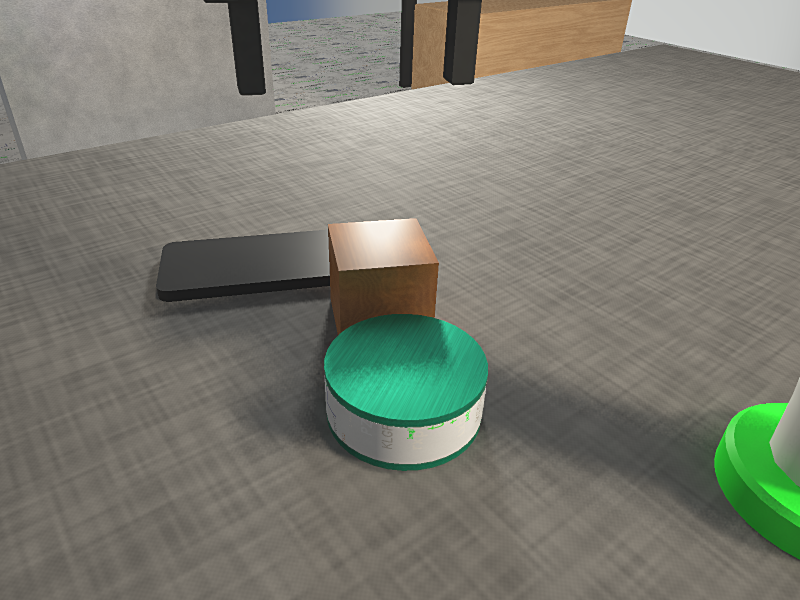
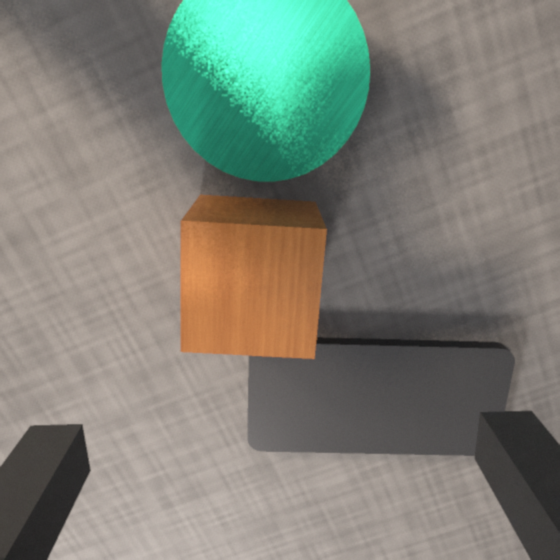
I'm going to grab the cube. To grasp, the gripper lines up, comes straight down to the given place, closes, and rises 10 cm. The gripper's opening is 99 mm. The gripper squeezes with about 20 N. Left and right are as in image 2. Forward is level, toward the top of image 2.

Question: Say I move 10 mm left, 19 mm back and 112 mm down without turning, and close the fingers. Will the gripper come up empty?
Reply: No

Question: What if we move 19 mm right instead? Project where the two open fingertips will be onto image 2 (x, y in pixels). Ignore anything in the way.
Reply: (161, 443) and (547, 432)

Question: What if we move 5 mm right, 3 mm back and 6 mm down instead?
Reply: (116, 438) and (485, 427)
